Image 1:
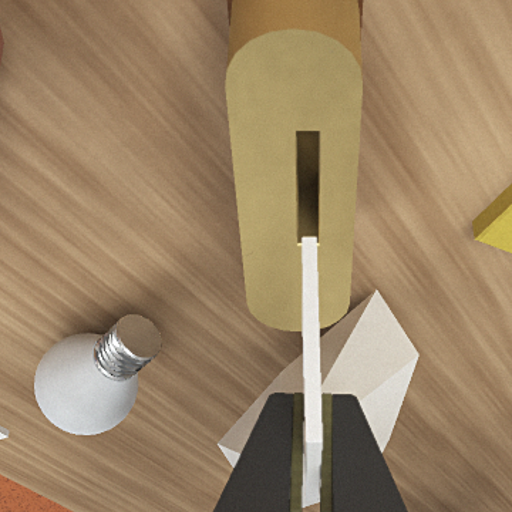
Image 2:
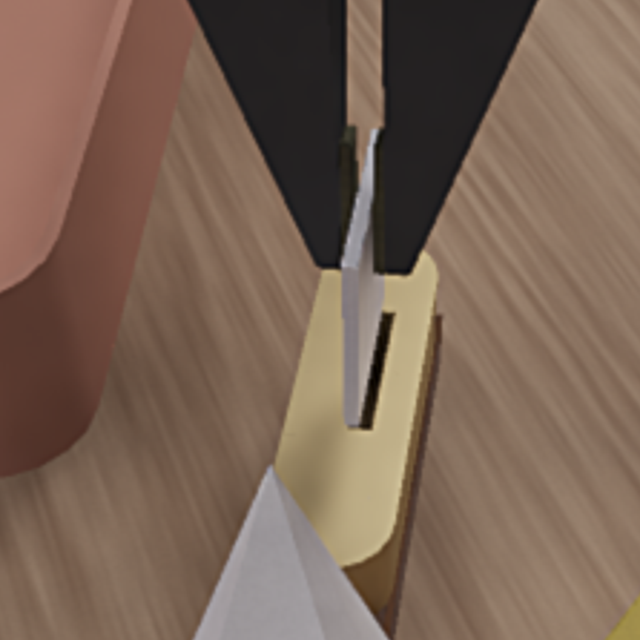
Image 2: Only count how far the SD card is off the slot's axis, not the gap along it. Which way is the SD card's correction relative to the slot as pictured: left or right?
Right
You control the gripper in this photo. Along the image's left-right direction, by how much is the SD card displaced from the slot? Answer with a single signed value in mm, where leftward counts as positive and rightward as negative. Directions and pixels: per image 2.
+1 mm
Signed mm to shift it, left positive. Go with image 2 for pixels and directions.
-1 mm
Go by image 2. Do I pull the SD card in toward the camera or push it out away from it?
Push it out away from the camera, 9 mm.
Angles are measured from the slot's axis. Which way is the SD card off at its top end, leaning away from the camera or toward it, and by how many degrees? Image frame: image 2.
Toward the camera, 5.5°
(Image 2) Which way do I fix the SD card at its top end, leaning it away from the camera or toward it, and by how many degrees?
Away from the camera, 5.5°
